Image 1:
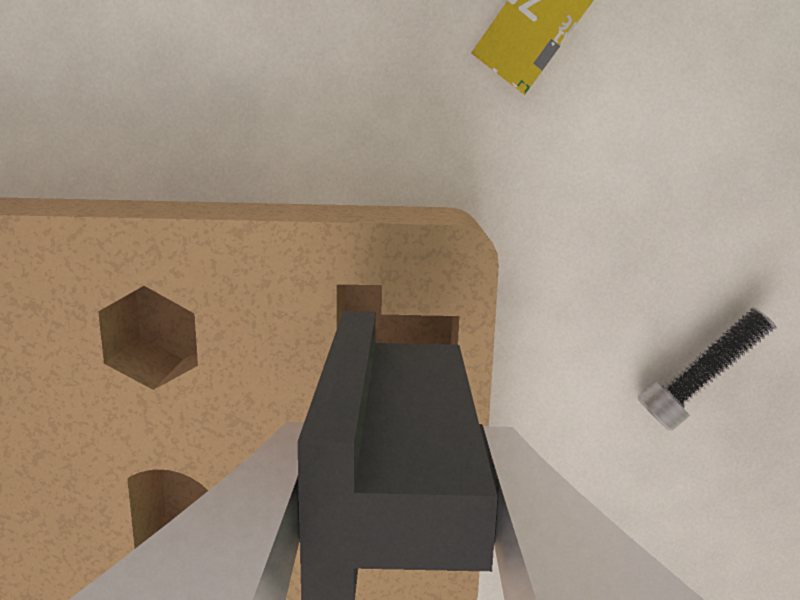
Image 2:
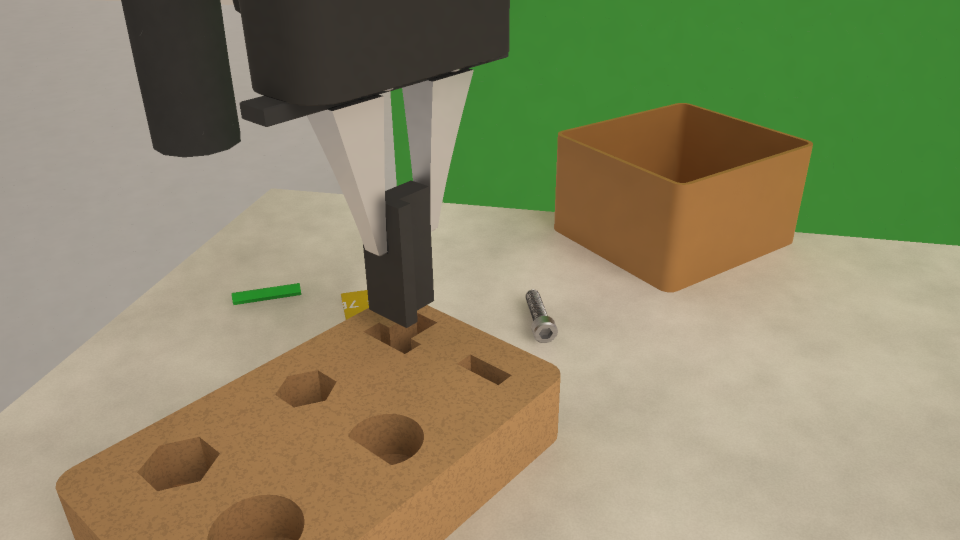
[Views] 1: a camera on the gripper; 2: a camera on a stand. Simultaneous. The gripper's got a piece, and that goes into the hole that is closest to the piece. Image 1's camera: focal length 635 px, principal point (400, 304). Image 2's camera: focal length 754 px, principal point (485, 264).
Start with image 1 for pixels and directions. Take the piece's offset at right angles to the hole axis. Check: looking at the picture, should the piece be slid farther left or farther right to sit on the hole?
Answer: Farther left
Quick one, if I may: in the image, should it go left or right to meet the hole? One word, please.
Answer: left
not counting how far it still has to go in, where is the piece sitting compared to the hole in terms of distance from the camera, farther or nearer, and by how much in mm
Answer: farther, 1.0 mm
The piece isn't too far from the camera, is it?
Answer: Yes, it is.
